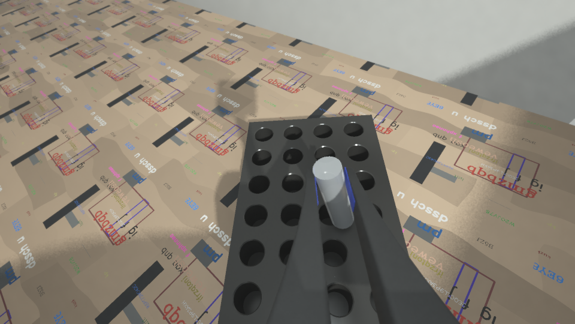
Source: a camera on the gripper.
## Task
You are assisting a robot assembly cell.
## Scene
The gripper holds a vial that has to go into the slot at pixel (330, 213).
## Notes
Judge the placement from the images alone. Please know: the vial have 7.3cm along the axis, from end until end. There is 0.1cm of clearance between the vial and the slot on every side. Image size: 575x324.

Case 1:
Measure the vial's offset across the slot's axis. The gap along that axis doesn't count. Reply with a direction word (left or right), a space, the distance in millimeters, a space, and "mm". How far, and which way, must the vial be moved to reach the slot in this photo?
left 11 mm

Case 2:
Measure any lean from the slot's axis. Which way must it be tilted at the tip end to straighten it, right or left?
left

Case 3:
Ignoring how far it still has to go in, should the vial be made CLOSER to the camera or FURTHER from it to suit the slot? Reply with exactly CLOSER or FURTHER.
FURTHER
